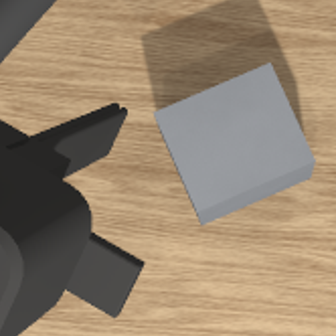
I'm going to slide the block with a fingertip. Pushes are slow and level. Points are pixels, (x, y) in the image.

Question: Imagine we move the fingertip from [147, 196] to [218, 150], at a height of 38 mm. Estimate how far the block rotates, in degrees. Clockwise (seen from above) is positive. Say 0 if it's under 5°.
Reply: 0
